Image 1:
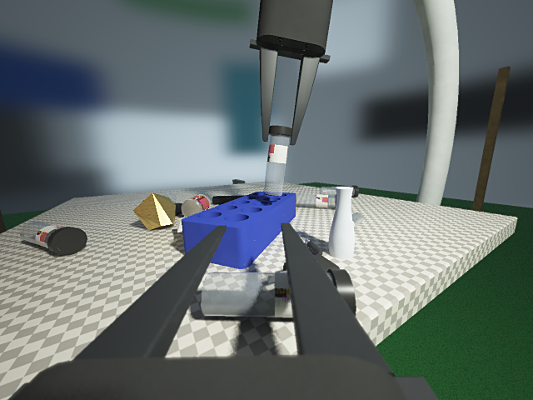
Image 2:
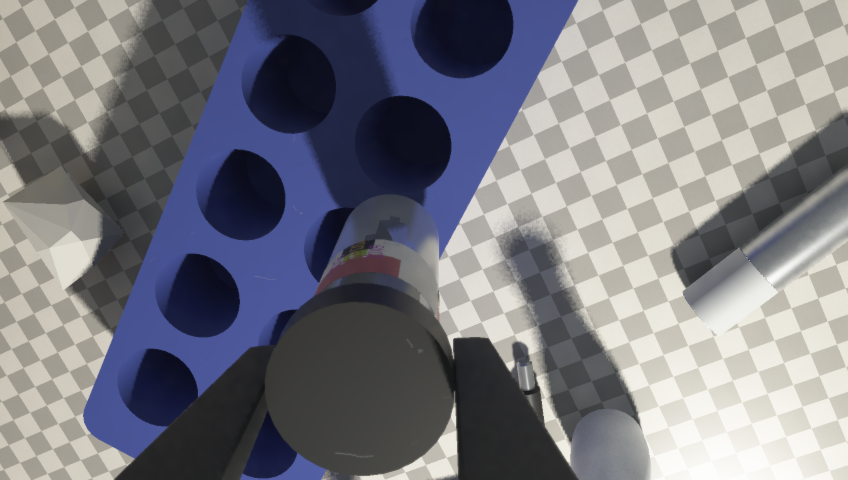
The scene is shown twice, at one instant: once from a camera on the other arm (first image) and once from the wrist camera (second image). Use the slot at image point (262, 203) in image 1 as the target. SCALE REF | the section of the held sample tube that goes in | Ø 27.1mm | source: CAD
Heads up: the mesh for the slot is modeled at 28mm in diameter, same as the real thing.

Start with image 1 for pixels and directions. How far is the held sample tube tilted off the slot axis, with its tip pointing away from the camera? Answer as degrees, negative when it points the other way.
-1

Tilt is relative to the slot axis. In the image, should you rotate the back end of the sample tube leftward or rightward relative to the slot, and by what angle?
Leftward, 8°

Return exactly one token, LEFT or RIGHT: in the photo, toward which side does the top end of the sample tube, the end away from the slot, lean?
RIGHT

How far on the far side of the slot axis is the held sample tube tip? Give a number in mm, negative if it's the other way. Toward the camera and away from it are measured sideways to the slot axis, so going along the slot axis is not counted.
9.0
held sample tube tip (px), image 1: (272, 194)
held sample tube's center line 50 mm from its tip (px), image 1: (276, 160)
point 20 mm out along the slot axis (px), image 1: (262, 190)
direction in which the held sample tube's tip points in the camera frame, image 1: [-0.12, 0.98, 0.18]
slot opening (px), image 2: (349, 253)
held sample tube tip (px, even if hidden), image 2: (390, 240)
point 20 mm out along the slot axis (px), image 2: (331, 274)
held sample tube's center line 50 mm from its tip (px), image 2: (378, 302)
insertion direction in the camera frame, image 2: [0.16, -0.28, 0.95]
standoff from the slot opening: 11.6 mm
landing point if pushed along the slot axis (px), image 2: (398, 229)
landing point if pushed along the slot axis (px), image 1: (272, 202)
